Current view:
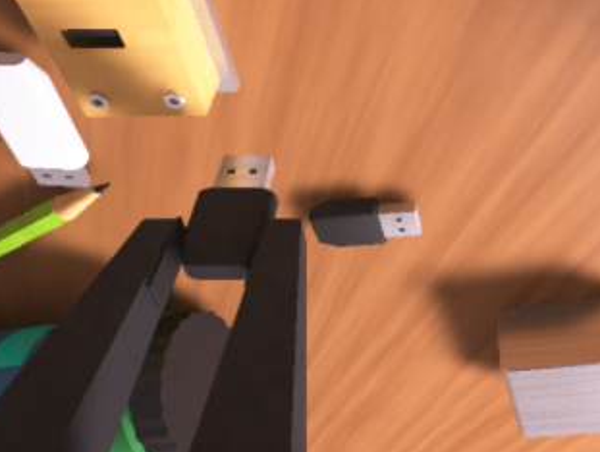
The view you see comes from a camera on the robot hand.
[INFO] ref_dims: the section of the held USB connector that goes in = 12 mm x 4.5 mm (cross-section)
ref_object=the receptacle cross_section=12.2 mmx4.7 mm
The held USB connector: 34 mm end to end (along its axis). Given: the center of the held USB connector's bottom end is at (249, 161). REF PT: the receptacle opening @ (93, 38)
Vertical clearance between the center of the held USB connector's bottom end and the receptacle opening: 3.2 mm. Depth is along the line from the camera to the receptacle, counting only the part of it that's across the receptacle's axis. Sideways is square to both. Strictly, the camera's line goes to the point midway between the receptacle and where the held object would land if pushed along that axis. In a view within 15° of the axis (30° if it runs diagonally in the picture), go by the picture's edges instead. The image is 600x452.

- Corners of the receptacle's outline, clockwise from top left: (59, 29), (117, 28), (126, 47), (70, 48)
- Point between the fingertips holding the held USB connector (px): (227, 228)
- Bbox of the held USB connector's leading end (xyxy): [223, 154, 275, 167]
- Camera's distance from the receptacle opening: 15.8 cm
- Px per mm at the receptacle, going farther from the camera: 3.4
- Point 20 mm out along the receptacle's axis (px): (54, 100)
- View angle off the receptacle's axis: 44°
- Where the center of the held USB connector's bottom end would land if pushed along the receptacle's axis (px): (252, 152)

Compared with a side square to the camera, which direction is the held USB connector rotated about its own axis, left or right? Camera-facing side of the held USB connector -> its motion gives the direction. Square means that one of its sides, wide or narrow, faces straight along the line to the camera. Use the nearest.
Left

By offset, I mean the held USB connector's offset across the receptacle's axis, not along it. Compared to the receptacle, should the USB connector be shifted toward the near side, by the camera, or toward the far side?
Toward the near side, 14 mm.

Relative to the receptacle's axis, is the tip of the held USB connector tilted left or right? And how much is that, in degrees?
0°
